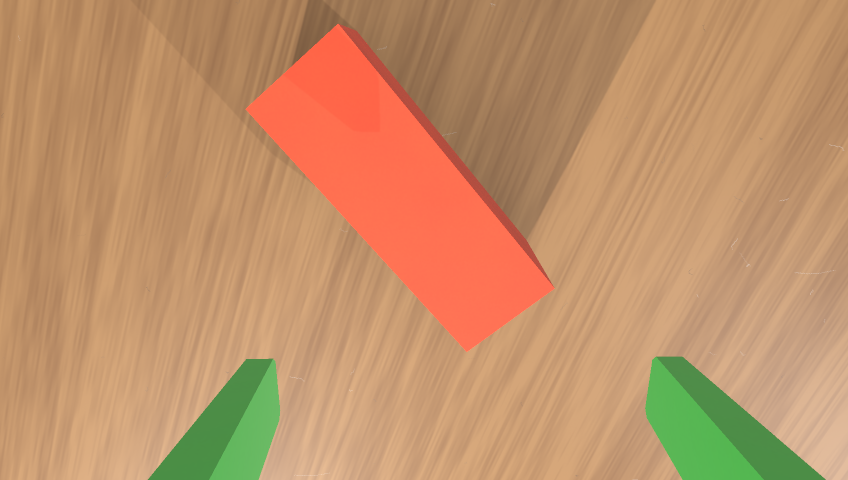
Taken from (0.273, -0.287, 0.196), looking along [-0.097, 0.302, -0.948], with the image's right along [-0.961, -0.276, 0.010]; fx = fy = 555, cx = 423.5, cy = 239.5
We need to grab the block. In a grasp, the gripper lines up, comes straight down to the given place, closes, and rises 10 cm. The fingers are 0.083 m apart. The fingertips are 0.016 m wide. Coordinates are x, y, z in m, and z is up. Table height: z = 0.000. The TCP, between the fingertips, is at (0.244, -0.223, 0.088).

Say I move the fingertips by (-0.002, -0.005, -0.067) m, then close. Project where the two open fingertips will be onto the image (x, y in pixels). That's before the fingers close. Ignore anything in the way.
(335, 263) and (582, 262)

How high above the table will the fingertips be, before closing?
0.022 m

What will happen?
It's held firmly, and lifts cleanly.
